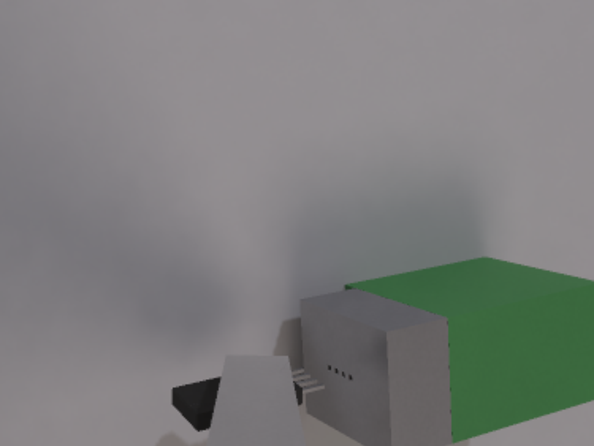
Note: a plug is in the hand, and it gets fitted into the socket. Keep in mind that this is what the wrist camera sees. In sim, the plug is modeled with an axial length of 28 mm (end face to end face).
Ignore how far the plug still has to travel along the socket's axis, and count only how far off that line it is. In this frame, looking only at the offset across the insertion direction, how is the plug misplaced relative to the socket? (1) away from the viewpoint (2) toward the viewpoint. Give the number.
2

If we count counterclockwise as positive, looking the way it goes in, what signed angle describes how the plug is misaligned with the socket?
-8.8°

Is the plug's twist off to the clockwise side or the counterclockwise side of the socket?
clockwise
